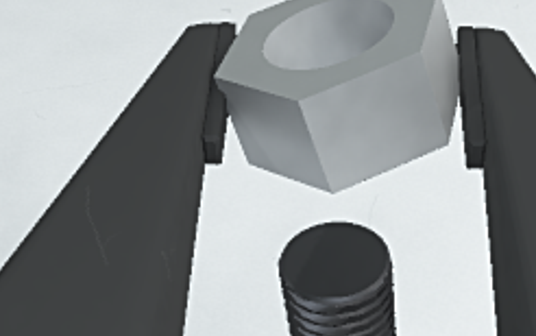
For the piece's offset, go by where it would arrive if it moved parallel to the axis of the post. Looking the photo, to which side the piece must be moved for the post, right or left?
Left

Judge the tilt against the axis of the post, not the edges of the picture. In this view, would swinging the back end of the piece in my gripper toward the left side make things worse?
Yes

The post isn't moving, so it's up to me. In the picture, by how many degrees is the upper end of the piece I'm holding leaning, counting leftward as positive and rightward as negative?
11°

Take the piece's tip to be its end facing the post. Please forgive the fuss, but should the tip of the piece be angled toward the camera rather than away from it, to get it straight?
No

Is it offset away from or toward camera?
Away

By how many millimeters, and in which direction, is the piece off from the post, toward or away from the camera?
1 mm away from the camera
